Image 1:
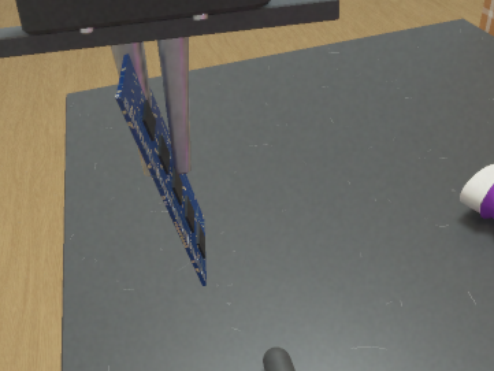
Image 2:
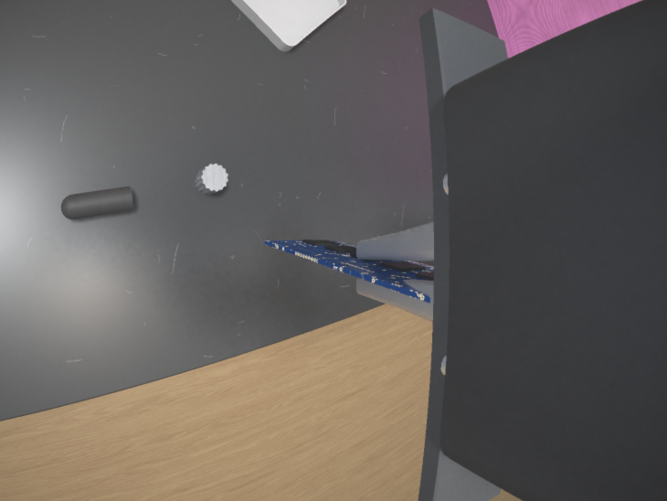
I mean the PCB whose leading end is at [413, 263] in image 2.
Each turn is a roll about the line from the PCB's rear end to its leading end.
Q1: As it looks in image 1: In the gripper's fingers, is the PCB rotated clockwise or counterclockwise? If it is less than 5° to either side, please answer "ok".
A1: counterclockwise
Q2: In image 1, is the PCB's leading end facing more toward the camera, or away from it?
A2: toward
